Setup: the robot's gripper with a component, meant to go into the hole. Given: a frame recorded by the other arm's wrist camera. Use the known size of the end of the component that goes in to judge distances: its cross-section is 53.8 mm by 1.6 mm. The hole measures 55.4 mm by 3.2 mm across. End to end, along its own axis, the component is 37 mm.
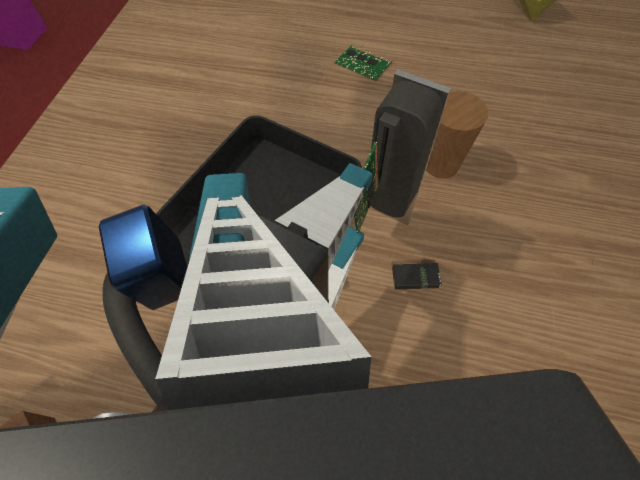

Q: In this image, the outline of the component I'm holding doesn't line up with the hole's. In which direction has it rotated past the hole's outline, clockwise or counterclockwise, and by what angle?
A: Counterclockwise, 2°.
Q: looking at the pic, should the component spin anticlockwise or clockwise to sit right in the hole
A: clockwise
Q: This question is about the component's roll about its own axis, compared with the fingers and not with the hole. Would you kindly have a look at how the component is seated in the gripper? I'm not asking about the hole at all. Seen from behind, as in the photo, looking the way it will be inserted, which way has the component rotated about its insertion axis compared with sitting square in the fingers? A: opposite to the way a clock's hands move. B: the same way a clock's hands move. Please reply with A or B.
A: A
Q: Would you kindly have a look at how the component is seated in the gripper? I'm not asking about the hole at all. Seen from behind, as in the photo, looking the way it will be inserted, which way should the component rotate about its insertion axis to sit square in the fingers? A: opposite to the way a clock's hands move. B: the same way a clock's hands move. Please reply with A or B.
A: B
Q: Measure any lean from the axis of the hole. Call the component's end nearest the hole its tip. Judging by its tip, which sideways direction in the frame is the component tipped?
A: Left
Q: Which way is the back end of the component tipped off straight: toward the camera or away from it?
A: The back end is tipped away from the camera.
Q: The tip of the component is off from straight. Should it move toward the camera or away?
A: away
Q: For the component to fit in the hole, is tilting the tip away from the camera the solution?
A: Yes
